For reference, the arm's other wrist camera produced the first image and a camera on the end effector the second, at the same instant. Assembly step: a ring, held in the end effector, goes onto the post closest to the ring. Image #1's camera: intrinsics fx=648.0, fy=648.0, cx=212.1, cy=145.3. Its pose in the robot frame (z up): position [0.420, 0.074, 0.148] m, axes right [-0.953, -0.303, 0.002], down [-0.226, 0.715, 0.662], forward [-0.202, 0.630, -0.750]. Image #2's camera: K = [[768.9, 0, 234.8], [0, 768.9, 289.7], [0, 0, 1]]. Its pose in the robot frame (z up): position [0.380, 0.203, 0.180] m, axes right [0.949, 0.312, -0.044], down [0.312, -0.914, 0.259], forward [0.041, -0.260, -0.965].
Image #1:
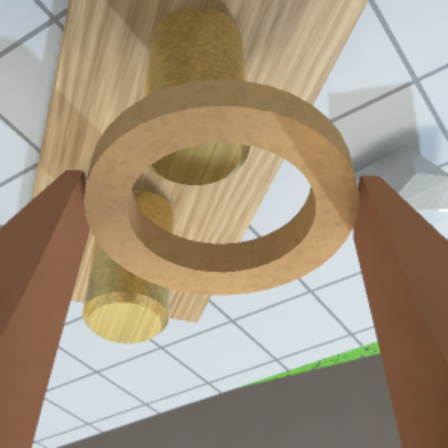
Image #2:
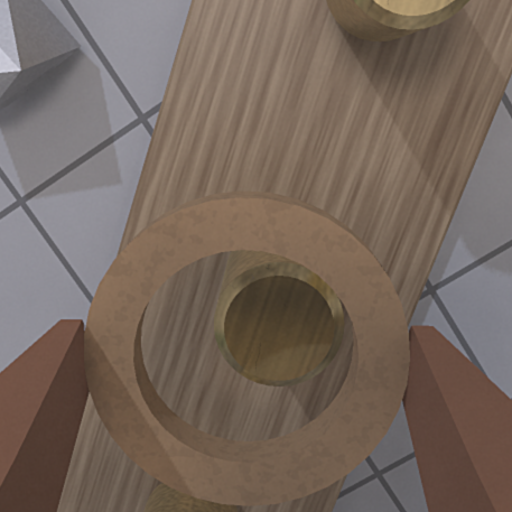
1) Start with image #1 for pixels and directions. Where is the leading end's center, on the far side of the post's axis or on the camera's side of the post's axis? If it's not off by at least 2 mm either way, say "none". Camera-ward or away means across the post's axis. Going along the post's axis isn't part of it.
none
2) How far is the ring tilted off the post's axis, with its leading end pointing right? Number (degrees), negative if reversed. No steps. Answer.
0
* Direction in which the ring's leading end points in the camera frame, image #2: [0.04, -0.26, 0.96]
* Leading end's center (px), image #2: (246, 344)
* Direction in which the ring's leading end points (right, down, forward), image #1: [0.00, -0.66, 0.75]
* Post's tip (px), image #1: (194, 151)
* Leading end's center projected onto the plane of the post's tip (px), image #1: (220, 152)
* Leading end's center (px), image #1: (221, 185)
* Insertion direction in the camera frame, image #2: [0.04, -0.26, 0.96]
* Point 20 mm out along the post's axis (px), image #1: (192, 223)
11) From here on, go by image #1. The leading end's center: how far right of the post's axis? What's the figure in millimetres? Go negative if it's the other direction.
5.6
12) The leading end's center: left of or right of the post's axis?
Right
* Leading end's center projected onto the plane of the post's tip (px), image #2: (248, 326)
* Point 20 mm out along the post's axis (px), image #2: (280, 368)
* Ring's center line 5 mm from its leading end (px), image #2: (245, 354)
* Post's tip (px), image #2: (278, 329)
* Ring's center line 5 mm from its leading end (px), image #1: (221, 203)
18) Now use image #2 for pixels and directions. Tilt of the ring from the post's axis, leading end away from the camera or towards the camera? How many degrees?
0°
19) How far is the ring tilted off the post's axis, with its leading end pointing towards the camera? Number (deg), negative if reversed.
0
